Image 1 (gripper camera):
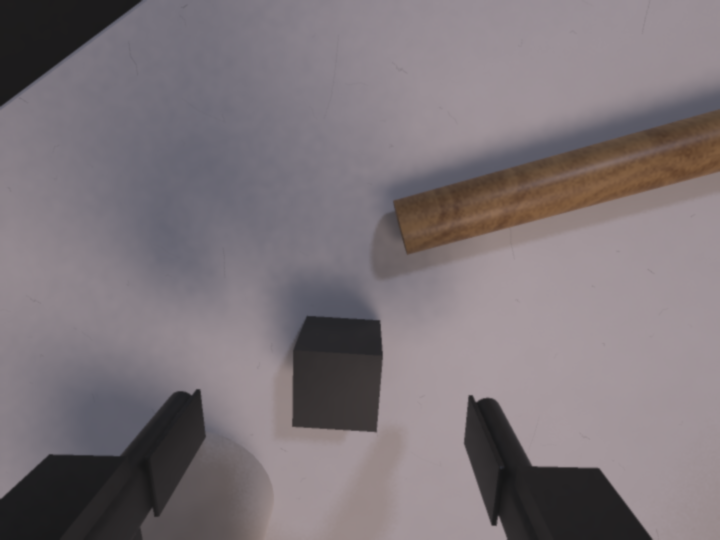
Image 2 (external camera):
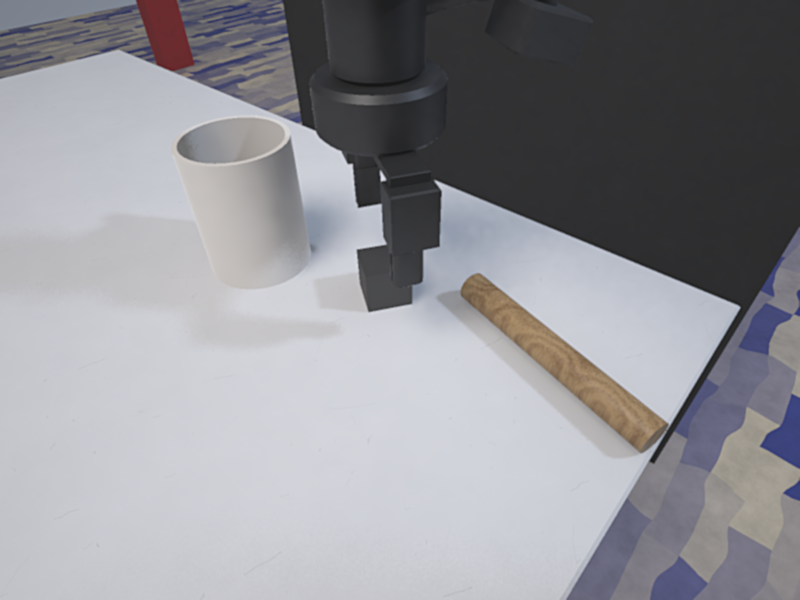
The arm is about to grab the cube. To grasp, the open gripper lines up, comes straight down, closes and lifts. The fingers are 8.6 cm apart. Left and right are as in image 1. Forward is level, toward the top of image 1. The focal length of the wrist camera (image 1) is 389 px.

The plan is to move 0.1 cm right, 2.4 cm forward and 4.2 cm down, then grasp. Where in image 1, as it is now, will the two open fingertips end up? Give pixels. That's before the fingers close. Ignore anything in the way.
(241, 301) and (448, 304)

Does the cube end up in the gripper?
No.
